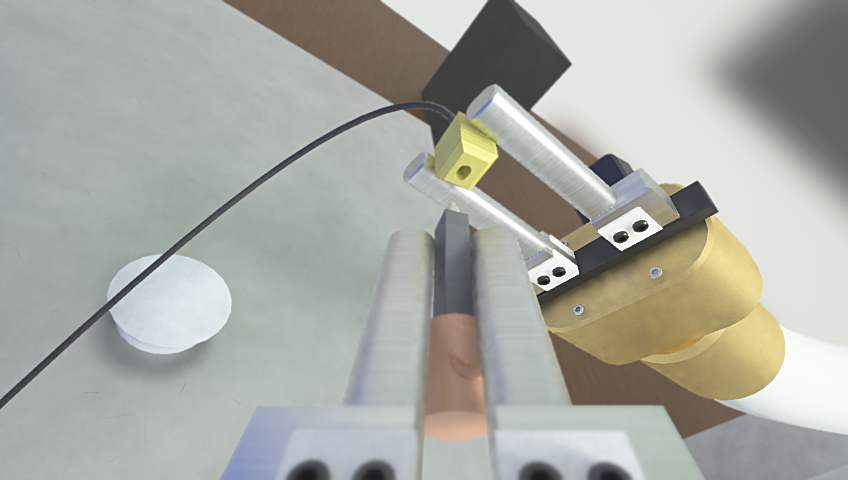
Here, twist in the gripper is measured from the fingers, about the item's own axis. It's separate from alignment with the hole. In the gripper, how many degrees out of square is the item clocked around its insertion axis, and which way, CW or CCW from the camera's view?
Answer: 21° CW
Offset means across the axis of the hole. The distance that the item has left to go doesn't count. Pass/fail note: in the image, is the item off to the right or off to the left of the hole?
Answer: Off to the left
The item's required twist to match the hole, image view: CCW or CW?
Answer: CW
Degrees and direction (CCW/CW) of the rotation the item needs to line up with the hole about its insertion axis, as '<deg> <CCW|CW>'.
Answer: 10 CW
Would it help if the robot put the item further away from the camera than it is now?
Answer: No
